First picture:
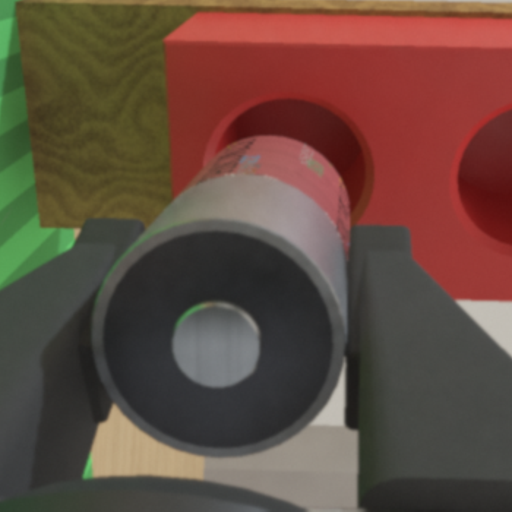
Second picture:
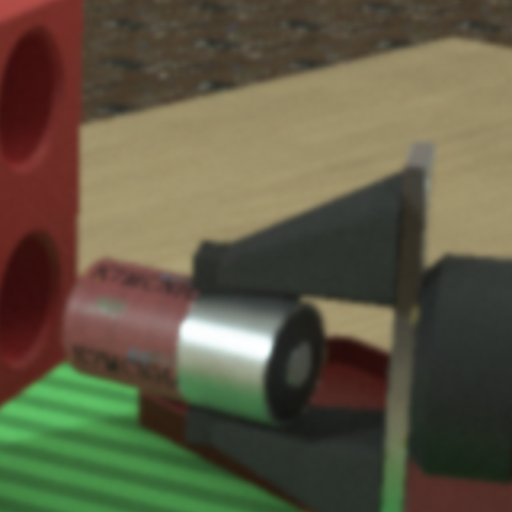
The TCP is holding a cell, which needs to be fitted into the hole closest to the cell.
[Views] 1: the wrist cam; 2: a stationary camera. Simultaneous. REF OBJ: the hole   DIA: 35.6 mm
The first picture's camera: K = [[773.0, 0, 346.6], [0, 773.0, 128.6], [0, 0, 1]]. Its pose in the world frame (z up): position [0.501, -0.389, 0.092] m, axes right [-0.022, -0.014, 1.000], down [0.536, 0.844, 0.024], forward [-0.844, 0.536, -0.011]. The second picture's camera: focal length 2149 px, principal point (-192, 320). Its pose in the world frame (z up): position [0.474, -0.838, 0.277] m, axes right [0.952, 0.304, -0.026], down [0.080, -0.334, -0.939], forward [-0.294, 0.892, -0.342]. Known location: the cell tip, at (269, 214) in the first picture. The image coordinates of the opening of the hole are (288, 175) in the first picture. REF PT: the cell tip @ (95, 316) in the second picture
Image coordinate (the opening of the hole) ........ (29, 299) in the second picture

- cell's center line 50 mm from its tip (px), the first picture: (231, 308)
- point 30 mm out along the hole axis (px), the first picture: (274, 230)
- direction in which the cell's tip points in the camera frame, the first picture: [0.01, -0.16, 0.99]
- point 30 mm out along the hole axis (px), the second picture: (128, 316)
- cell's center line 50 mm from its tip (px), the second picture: (257, 355)
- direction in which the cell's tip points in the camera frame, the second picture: [-0.76, -0.20, 0.62]
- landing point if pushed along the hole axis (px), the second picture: (30, 305)
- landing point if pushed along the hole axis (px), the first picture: (279, 178)
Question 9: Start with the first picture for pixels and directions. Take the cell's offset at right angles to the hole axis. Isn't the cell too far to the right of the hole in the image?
No
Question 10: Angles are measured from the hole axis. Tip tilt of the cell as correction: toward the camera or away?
As correction, the tip should be tilted 8.1° toward the camera.
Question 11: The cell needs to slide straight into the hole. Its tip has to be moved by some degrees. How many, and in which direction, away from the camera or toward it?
8.1 degrees, toward the camera.
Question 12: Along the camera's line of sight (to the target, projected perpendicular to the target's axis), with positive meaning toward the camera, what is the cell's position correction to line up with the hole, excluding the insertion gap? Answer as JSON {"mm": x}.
{"mm": 1.5}
